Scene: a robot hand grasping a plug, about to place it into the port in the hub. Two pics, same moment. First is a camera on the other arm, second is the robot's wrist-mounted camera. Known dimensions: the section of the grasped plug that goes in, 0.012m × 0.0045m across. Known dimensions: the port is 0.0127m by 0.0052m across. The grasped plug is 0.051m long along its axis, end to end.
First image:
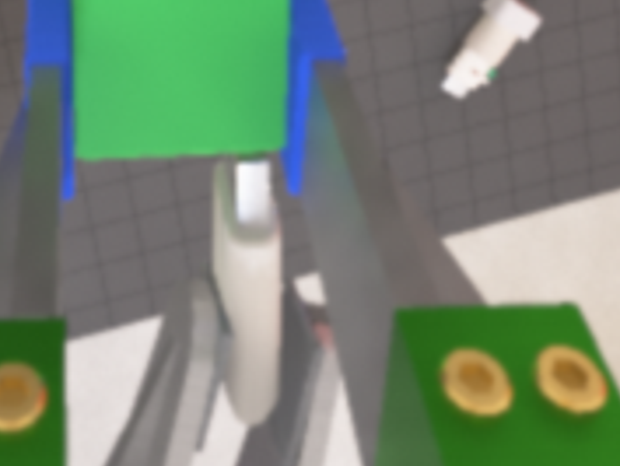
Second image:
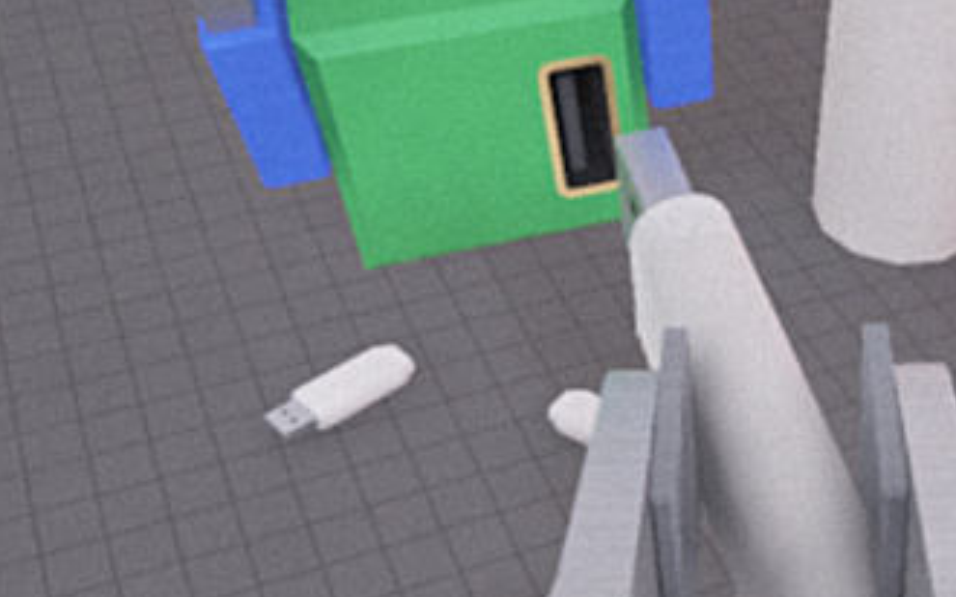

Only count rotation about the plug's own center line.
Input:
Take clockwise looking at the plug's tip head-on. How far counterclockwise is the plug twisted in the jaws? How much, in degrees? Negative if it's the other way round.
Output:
2
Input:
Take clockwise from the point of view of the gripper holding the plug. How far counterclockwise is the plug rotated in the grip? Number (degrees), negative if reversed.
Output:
-2
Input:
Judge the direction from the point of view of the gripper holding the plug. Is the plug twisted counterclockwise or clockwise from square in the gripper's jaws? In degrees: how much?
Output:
Clockwise, 2°
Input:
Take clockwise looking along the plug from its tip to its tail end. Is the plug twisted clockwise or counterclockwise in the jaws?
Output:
Counterclockwise
